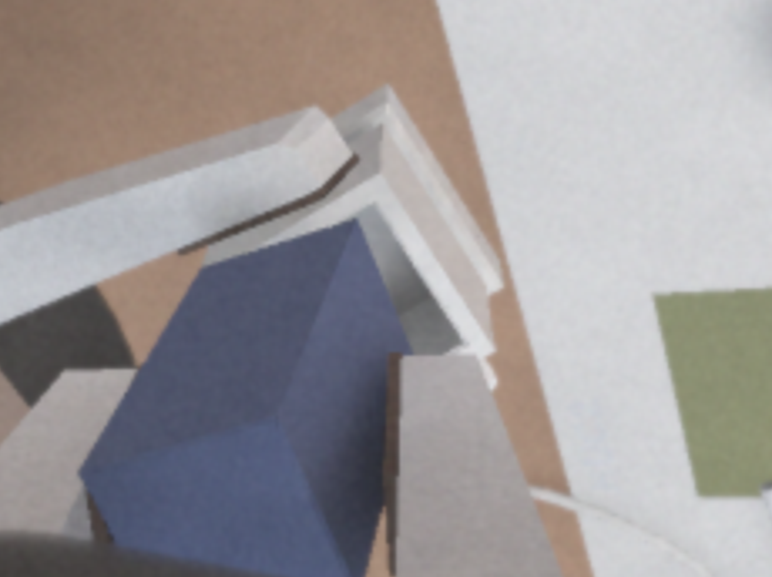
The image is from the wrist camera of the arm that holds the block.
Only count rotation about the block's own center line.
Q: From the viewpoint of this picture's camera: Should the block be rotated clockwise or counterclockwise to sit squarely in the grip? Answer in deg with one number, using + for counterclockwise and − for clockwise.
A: -18
